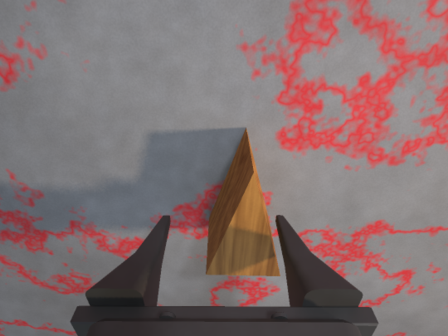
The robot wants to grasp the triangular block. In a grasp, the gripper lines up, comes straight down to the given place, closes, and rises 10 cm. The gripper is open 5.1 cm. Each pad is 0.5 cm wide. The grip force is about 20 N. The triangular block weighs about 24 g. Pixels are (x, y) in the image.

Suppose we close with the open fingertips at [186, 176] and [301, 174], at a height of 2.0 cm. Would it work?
Yes
